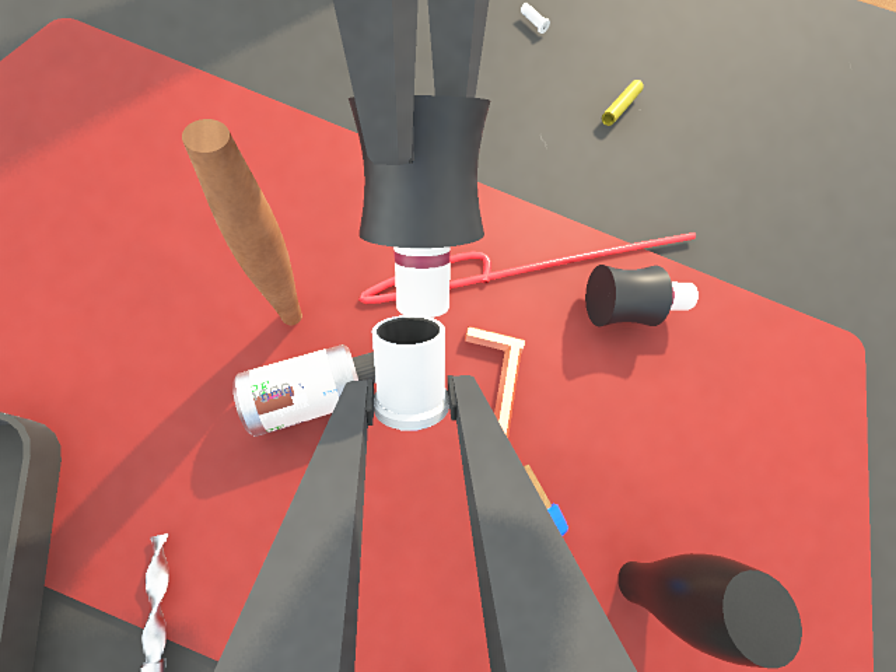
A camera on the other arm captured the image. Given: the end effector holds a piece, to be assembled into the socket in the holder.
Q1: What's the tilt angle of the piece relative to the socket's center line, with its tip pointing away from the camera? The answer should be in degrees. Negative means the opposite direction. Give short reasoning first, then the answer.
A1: If it were straight, the piece would be seen about 67° from end-on
It's seen about 68° from end-on
Its back end leans 68 - 67 = 1° away from the camera, so its tip points toward the camera
Final answer: -1
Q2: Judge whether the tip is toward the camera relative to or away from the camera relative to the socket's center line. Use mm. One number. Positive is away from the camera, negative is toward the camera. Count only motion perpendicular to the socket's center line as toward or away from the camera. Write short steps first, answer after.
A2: Tip at (423, 308), socket at (408, 329)
Gap along the axis ≈ 6.3 mm
Pushed straight in, it lands at (423, 327)
Its miss has a component of 2.2 px away from the camera
Scale that way ≈ 1.43 px/mm
Offset = 2.2 / 1.43 = 1.5 mm
Final answer: 1.5
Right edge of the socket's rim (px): (438, 328)
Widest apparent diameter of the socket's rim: 59 px
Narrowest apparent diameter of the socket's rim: 26 px
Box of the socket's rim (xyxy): [378, 317, 438, 343]
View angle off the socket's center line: 64°
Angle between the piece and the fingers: 1°
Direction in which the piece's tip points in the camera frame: [-0.01, 0.90, 0.43]
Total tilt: 1°
